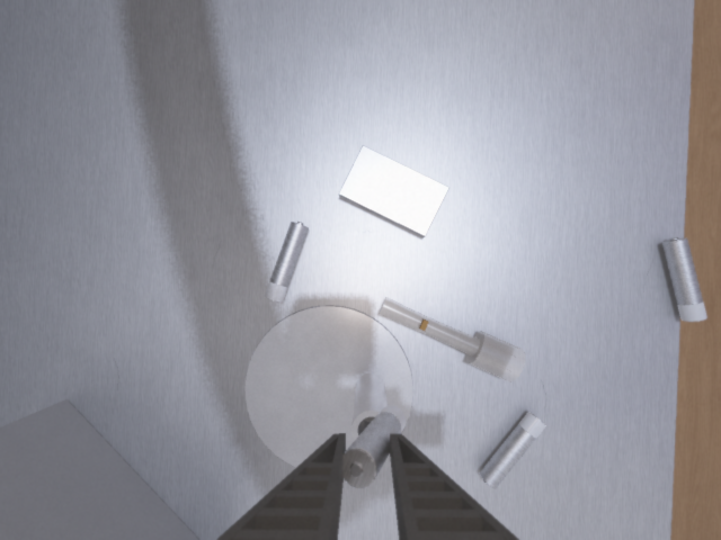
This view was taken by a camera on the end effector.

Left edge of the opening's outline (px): (357, 431)
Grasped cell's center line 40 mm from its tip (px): (361, 462)
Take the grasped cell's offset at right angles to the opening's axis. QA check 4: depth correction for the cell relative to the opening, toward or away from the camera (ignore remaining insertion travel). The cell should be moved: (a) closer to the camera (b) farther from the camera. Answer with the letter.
b
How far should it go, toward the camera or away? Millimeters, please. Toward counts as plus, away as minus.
-7 mm
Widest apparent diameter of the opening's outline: 28 px
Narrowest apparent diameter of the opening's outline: 27 px
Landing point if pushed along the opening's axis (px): (391, 411)
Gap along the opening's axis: 7 mm
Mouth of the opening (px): (371, 430)
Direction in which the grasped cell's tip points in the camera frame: [0.30, 0.10, 0.95]
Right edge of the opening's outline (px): (385, 429)
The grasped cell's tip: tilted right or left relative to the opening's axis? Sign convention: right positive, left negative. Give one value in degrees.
16
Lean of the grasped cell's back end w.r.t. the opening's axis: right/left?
Left
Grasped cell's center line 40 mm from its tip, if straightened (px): (402, 480)
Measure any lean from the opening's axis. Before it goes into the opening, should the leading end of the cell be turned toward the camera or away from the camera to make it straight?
toward
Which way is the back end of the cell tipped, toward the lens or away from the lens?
Toward the lens
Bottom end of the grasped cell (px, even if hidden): (392, 419)
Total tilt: 17°
